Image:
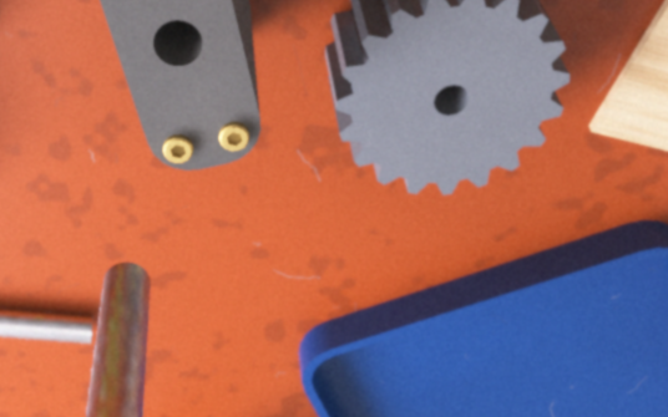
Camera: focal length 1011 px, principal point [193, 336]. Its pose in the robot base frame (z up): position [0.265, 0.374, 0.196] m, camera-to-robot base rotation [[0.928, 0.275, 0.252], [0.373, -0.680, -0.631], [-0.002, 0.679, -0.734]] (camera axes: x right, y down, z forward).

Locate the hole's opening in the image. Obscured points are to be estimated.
[177, 43]

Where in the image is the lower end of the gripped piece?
[127, 282]

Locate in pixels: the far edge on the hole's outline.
[176, 66]

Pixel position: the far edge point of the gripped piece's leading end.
[126, 302]

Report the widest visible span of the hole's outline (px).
50

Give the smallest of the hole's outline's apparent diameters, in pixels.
46

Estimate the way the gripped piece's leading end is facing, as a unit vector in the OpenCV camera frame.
[0.00, -0.57, 0.82]

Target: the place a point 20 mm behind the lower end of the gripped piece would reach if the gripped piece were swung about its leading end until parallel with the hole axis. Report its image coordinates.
[120, 372]

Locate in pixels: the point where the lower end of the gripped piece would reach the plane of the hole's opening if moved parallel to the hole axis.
[135, 174]

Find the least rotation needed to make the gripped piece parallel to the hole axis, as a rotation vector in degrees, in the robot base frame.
[8, 3, 0]

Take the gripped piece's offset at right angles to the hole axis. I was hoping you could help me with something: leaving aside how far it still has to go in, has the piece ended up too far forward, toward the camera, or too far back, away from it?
back

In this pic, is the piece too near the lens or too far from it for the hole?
Too far

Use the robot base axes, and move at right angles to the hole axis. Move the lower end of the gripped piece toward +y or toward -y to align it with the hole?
+y

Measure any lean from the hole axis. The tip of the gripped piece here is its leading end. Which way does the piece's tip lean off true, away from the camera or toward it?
Away

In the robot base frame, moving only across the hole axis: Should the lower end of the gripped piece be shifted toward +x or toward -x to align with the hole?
-x
